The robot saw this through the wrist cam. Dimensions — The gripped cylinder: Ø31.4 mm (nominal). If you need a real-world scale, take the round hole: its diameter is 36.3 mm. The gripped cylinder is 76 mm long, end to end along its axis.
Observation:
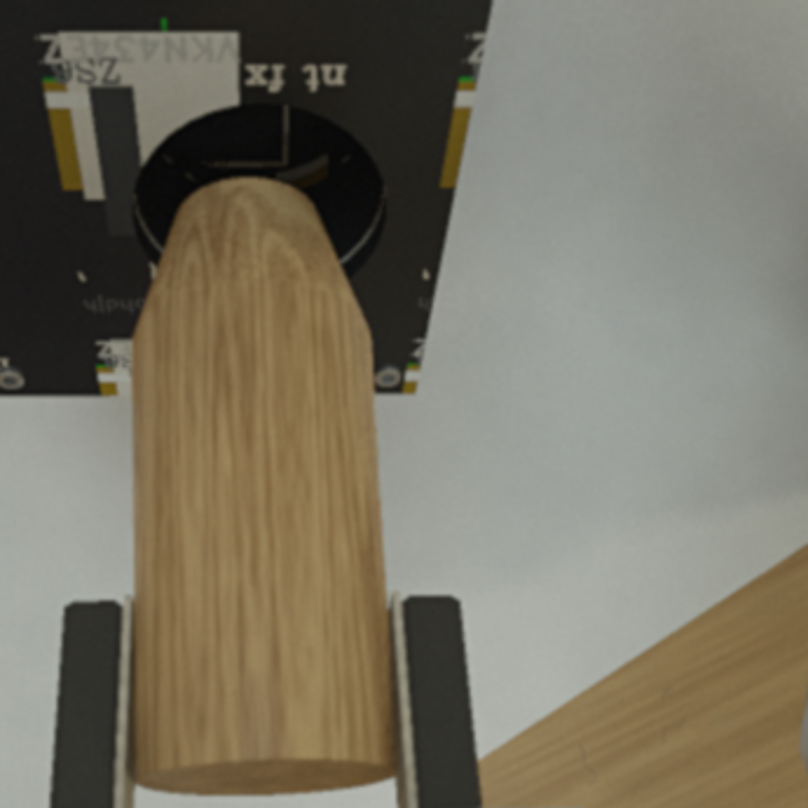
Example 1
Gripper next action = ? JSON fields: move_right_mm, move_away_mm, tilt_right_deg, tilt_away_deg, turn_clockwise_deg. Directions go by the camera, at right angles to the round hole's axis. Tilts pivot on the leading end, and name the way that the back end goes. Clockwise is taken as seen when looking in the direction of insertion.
{"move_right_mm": 1.8, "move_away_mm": 5.2, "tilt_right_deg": -1, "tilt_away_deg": -12, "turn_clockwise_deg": 0}
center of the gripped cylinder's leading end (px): x=246, y=225
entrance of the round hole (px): x=259, y=217
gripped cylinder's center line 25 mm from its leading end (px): x=252, y=394
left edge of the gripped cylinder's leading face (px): x=175, y=227
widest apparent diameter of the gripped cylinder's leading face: 142 px
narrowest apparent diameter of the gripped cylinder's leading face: 89 px
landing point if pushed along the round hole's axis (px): x=246, y=187
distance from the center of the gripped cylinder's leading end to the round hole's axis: 5.5 mm
